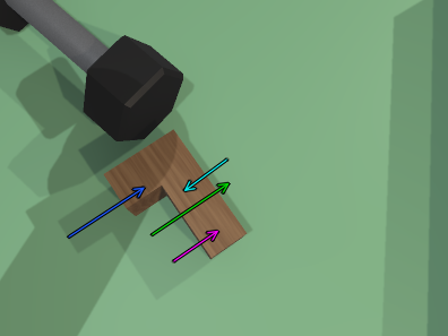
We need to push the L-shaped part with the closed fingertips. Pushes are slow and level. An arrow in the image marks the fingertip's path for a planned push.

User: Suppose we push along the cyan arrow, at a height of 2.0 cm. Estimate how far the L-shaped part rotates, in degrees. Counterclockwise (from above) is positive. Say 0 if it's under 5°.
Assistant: 0
